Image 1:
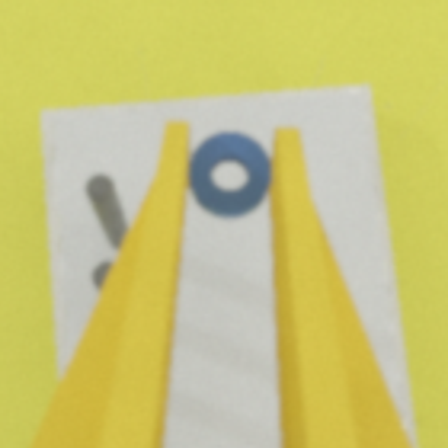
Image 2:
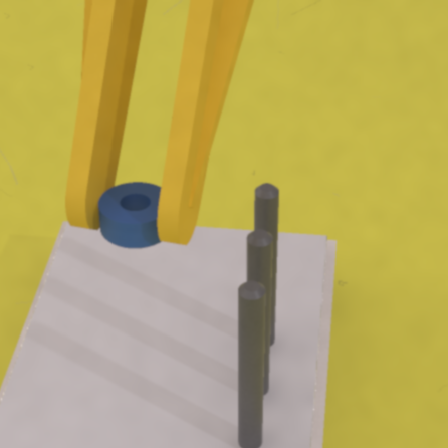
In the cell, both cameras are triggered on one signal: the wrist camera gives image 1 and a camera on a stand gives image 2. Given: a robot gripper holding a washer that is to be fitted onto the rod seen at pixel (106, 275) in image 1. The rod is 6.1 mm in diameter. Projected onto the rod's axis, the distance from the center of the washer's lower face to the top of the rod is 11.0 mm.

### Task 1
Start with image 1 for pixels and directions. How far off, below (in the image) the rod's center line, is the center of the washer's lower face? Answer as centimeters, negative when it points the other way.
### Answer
-1.68
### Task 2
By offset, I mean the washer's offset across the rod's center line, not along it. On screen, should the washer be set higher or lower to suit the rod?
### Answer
lower
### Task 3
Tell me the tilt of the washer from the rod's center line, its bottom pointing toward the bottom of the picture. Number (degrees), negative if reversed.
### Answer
-3
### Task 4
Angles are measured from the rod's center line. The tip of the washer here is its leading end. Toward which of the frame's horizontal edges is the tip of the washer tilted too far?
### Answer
Toward the top edge
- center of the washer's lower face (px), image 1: (229, 179)
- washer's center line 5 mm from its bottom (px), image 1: (230, 173)
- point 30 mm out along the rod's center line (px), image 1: (89, 245)
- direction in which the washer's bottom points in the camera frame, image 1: [-0.07, 0.13, 0.99]
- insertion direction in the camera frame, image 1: [-0.07, 0.19, 0.98]
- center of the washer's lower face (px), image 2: (136, 227)
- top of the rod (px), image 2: (259, 234)
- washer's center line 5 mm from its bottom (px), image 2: (135, 208)
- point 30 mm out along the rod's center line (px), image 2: (261, 123)
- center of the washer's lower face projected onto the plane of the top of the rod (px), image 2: (139, 266)
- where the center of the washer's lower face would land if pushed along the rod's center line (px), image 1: (227, 193)
